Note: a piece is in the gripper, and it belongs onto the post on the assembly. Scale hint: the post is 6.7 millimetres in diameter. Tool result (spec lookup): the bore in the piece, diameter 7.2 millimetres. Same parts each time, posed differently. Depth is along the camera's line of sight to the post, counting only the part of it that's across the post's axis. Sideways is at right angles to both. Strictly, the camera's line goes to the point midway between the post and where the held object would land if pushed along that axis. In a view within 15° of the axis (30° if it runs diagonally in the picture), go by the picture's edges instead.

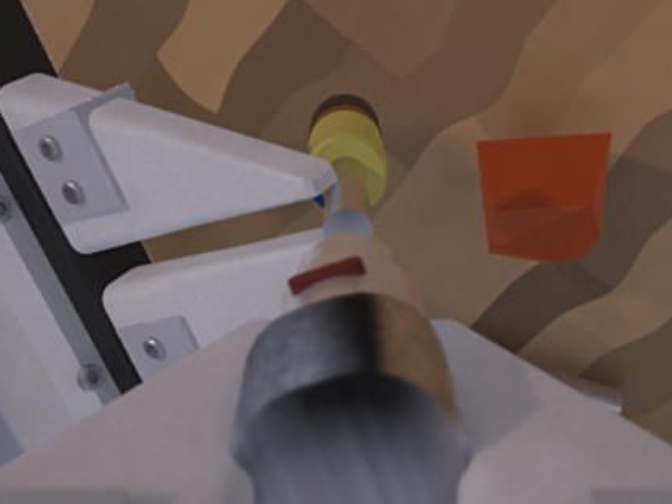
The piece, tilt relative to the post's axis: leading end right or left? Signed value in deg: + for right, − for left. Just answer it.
0
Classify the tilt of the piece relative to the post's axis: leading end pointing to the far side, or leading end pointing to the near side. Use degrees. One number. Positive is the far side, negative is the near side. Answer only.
0

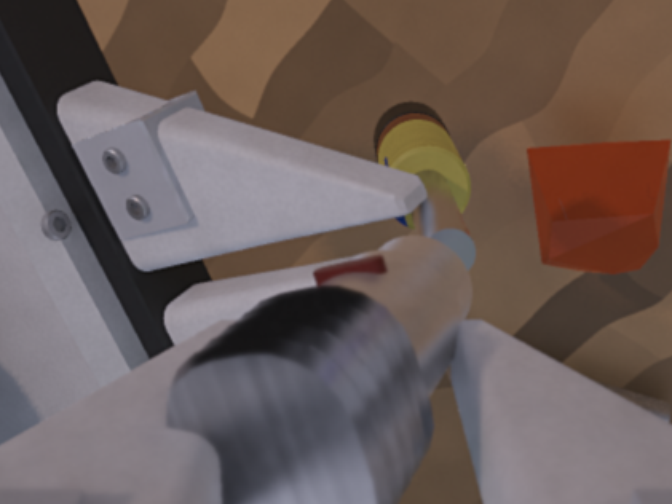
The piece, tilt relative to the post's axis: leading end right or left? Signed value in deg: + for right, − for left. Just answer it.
20
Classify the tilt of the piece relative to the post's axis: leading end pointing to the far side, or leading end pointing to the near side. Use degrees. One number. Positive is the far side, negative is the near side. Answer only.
7

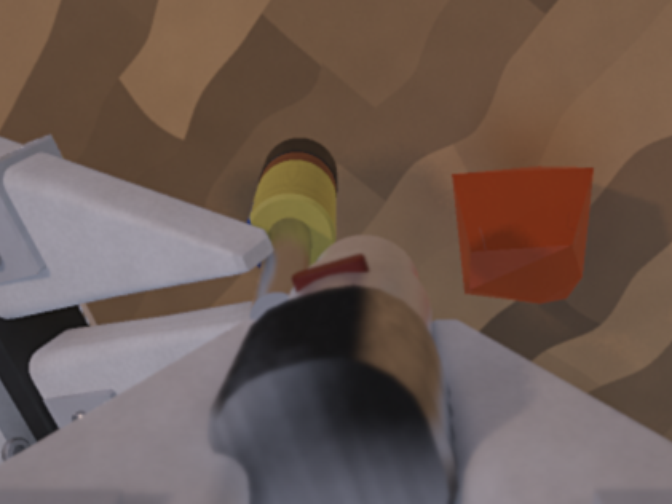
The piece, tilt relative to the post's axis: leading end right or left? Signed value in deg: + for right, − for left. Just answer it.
5
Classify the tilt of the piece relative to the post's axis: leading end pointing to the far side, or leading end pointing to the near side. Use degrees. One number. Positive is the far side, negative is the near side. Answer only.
1

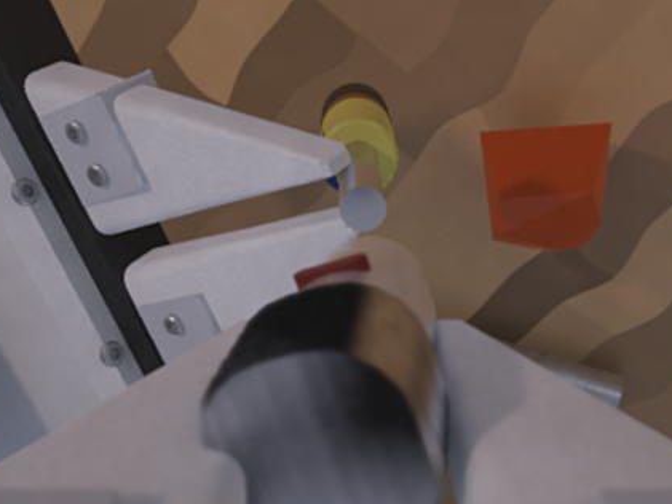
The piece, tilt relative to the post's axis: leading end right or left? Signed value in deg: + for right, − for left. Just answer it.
7
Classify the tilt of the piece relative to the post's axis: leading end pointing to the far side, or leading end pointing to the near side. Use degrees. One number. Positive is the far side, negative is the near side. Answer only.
3

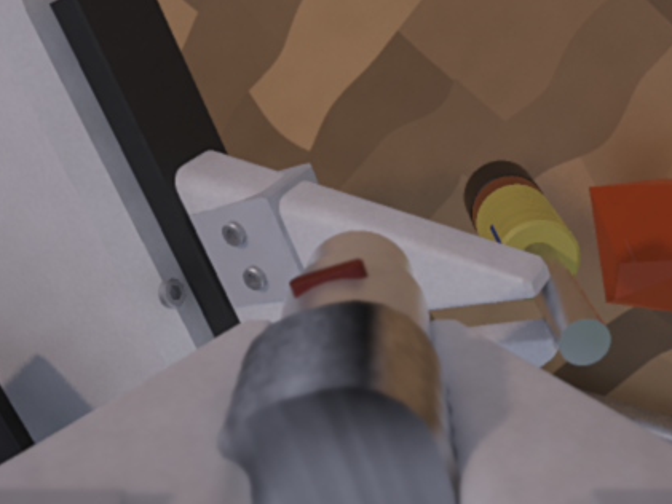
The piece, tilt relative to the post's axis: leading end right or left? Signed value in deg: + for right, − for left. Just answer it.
3
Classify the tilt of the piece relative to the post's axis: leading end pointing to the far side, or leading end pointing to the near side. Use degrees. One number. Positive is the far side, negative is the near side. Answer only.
0

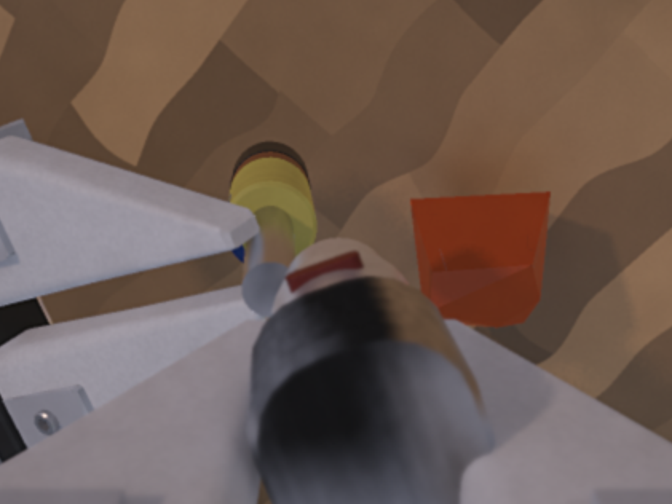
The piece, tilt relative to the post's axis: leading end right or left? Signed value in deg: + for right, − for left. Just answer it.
0
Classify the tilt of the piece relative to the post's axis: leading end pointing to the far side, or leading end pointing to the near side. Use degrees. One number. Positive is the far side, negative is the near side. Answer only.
0

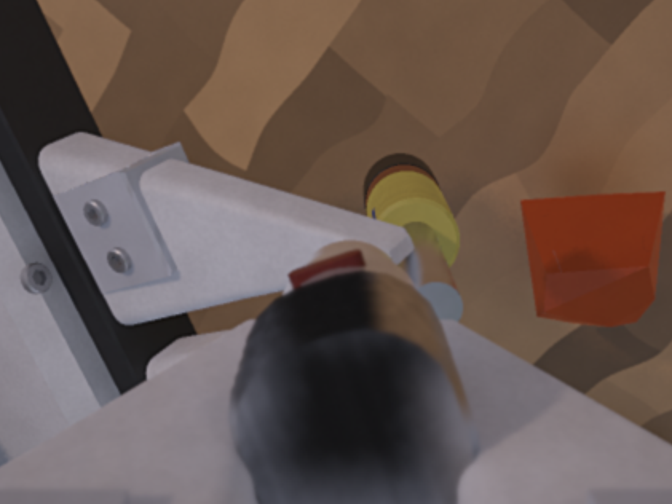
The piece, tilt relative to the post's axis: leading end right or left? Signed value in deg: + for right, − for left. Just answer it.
0
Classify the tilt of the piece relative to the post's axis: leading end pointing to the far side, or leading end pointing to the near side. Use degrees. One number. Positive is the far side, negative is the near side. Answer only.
2

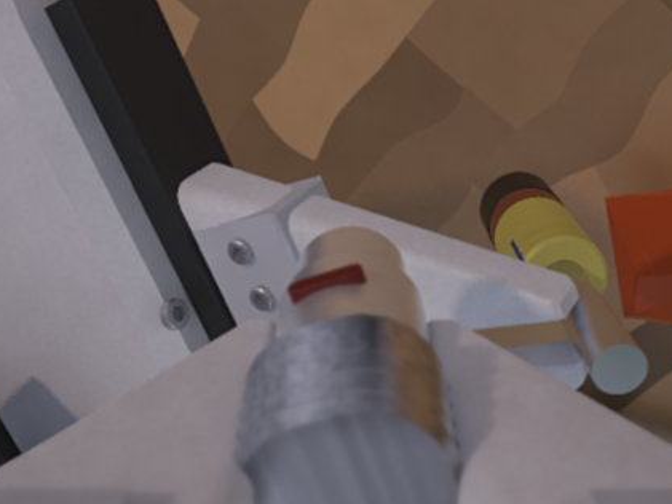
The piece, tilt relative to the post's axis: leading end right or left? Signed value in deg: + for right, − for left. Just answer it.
2
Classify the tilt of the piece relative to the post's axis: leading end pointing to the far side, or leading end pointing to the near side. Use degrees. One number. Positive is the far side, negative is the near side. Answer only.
-5
